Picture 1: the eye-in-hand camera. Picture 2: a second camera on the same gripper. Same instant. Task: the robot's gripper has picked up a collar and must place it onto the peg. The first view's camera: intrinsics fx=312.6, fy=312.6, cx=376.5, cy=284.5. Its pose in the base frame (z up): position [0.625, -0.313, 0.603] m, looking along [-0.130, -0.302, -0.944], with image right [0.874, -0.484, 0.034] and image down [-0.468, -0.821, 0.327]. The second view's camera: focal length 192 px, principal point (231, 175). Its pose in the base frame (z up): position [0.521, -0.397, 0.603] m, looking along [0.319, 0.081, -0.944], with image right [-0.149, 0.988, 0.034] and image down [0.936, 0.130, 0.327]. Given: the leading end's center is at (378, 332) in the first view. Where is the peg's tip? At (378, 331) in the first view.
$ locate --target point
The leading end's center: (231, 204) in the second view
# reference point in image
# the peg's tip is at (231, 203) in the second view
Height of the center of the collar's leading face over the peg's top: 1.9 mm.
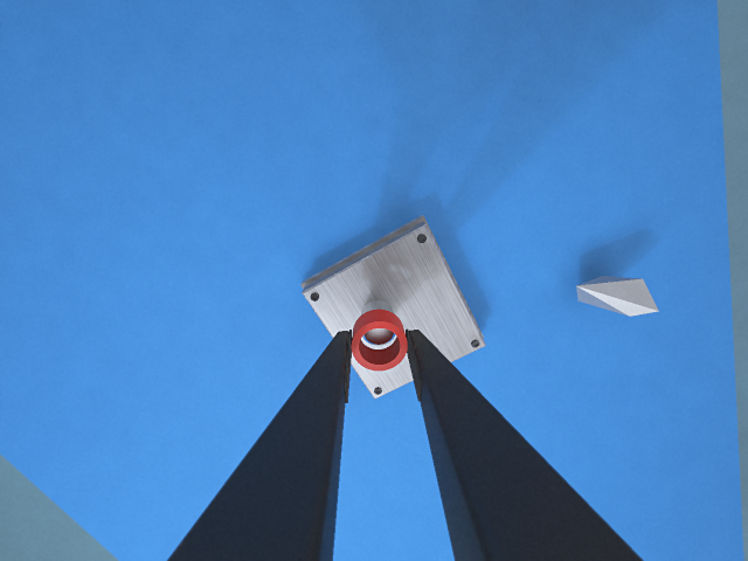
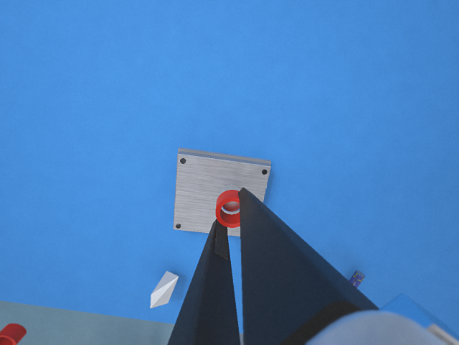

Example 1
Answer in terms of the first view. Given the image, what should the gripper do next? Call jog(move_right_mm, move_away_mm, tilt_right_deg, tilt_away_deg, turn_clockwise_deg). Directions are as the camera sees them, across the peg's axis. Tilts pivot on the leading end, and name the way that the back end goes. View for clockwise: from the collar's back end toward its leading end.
jog(0.3, 0.1, 0, 0, 0)
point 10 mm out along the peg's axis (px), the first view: (379, 340)
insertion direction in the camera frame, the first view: [-0.03, -0.33, 0.94]
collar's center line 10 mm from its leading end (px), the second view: (232, 210)
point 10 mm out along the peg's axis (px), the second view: (232, 209)
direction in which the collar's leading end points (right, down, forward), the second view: [-0.04, -0.33, 0.94]
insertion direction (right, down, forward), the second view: [-0.03, -0.33, 0.94]
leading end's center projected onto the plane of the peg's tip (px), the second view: (231, 203)
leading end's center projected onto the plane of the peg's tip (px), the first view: (378, 330)
